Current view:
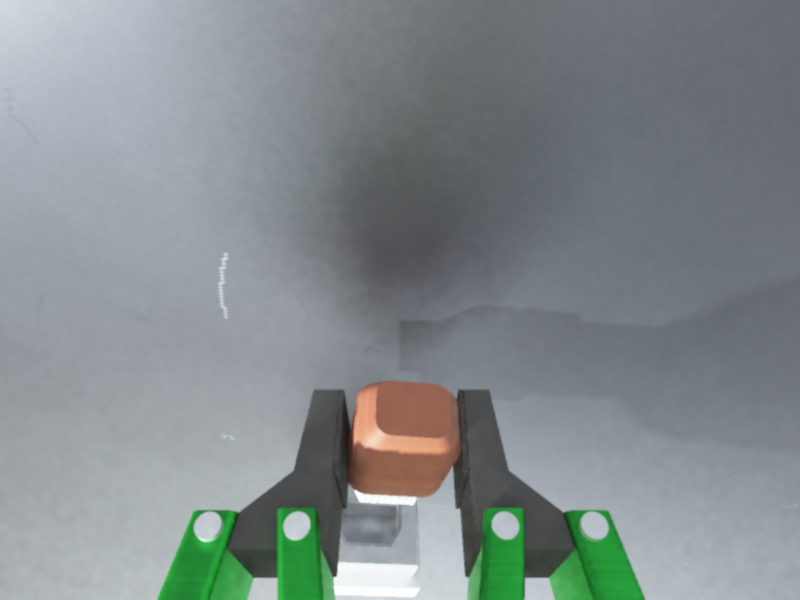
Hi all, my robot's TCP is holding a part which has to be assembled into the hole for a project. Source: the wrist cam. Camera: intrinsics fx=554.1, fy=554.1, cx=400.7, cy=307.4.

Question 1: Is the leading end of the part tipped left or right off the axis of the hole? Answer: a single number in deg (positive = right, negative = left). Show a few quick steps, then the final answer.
Leading end at (387,478)
30 mm back along its center line: (406,426)
If it were straight, that would be at (404,422)
The difference has a component of 3.0 px right
At about 4.96 px/mm, that's 3.0 / 4.96 = 0.6 mm
Its back end leans asin(0.6 / 30) = 1° that way, so its leading end points left
=> -1

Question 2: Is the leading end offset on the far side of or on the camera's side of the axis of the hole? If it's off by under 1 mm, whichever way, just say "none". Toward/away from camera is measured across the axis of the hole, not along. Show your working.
Leading end at (387,478), hole at (368,522)
Gap along the axis ≈ 50.6 mm
Pushed straight in, it lands at (367,539)
Its miss has a component of 16.3 px towards the camera
Scale that way ≈ 3.23 px/mm
Offset = 16.3 / 3.23 = 5.0 mm
=> camera's side
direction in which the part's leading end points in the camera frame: [-0.15, 0.59, 0.79]
